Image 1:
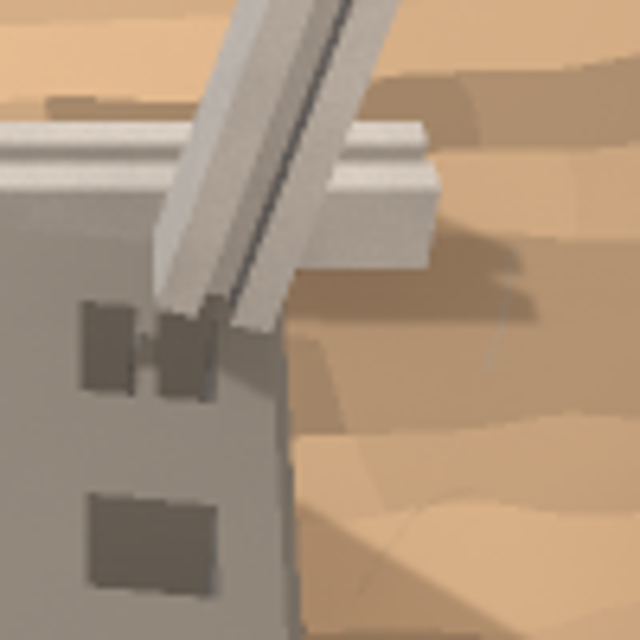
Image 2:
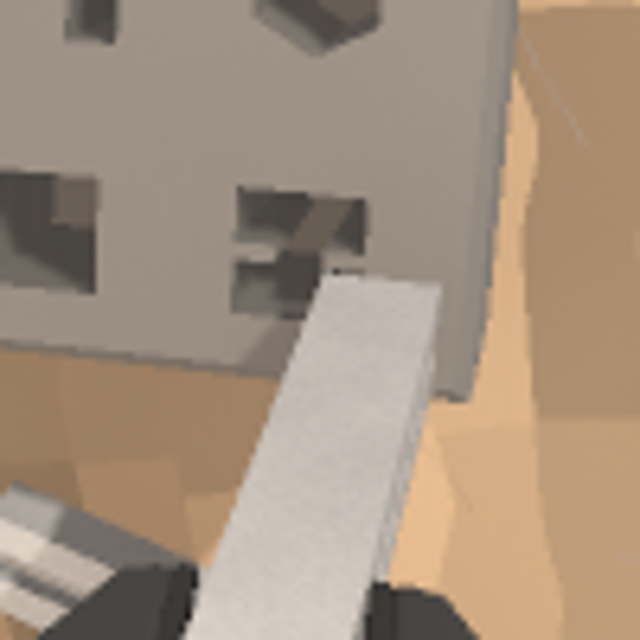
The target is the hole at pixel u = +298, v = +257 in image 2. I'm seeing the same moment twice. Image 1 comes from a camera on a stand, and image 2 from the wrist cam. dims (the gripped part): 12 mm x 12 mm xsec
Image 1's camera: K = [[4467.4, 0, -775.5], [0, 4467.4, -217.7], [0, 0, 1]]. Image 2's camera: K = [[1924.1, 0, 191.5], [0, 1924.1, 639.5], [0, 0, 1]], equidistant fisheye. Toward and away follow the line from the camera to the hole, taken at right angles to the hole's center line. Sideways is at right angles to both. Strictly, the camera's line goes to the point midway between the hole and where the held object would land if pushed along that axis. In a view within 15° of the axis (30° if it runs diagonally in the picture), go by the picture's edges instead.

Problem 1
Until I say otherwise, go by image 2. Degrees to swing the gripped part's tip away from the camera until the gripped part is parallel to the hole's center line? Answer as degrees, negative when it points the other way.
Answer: 9

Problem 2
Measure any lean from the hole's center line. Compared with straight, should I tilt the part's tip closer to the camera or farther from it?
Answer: Farther from the camera.

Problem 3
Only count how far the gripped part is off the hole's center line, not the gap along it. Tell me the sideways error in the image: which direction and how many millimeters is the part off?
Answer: Right, 10.9 mm

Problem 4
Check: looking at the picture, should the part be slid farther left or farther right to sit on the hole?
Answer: Farther left

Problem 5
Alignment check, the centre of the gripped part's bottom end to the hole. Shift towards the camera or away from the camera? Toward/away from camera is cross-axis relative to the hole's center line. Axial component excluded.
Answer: Towards

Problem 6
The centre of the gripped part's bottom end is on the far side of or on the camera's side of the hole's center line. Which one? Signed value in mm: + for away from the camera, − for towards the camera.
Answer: 2.5
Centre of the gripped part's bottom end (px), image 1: x=211, y=282
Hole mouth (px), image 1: x=147, y=351
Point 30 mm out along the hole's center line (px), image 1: x=178, y=125
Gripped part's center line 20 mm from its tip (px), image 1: x=265, y=138
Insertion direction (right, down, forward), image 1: [0.02, 0.82, 0.58]
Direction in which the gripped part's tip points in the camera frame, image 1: [-0.14, 0.79, 0.59]
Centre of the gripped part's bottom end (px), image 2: x=378, y=332
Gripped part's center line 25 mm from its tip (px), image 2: x=344, y=446
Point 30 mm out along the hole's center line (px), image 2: x=247, y=335
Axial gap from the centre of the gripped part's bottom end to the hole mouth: 2.1 mm
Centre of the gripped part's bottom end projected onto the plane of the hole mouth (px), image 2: x=381, y=326
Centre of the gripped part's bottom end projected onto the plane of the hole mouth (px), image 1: x=209, y=297

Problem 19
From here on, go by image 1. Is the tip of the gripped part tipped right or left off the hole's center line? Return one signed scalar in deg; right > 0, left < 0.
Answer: -9
